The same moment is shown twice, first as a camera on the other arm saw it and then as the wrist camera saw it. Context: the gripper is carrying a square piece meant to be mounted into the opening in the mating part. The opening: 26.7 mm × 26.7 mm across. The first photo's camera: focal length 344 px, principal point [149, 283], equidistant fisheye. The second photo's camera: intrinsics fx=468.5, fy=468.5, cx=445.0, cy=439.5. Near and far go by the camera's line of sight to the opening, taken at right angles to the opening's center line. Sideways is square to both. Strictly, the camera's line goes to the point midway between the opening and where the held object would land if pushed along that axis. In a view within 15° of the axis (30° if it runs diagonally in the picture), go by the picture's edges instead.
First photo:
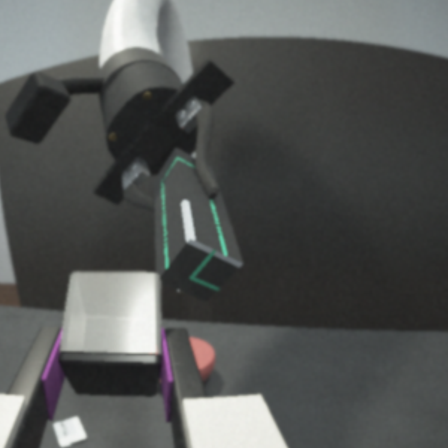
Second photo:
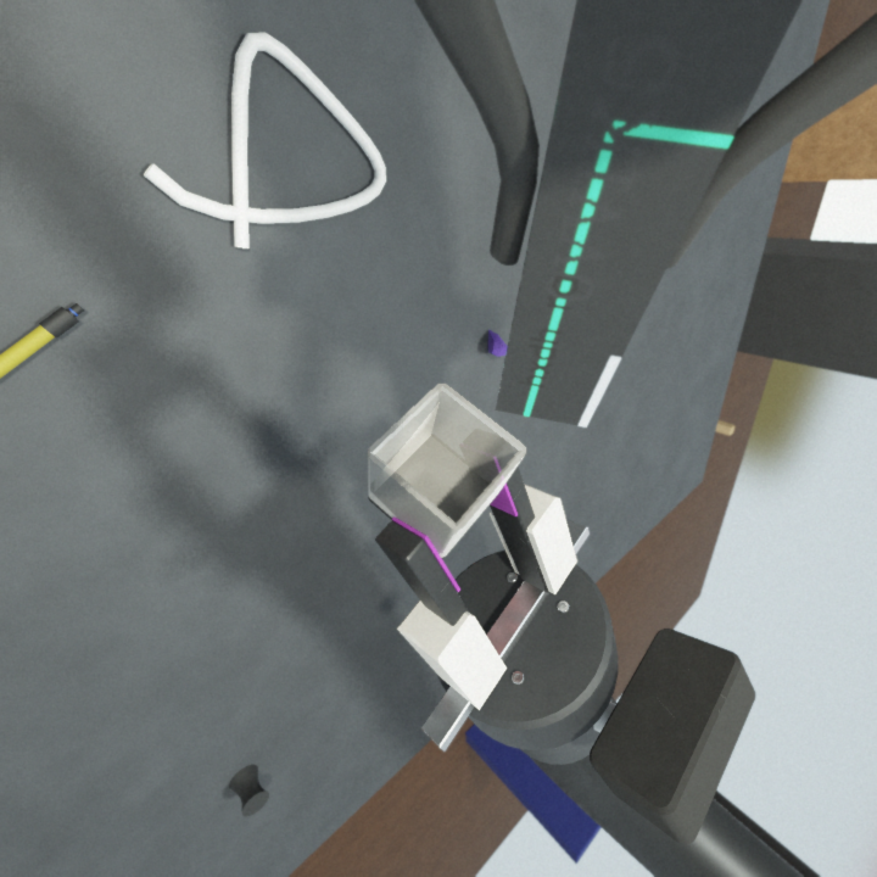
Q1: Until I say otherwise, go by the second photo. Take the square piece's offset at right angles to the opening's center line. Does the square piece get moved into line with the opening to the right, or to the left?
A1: left
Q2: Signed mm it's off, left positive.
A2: -14.7 mm
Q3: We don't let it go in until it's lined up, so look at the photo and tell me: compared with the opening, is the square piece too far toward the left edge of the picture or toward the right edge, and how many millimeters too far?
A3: Toward the right edge, 14.7 mm
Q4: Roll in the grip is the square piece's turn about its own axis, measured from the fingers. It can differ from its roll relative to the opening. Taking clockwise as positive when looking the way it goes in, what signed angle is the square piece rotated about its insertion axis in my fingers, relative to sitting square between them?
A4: 11°
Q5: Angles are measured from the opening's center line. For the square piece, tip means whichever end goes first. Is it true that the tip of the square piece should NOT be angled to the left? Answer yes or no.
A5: no
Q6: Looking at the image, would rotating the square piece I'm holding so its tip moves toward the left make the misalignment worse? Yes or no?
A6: No
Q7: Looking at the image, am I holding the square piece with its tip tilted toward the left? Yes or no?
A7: No
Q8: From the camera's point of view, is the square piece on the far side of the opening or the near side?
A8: The far side
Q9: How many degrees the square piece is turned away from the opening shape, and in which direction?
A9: 27° counterclockwise
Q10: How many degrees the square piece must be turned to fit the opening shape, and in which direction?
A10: 27° clockwise
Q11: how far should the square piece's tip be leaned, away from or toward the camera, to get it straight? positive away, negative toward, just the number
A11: +2°
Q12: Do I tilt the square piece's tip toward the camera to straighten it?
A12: No.
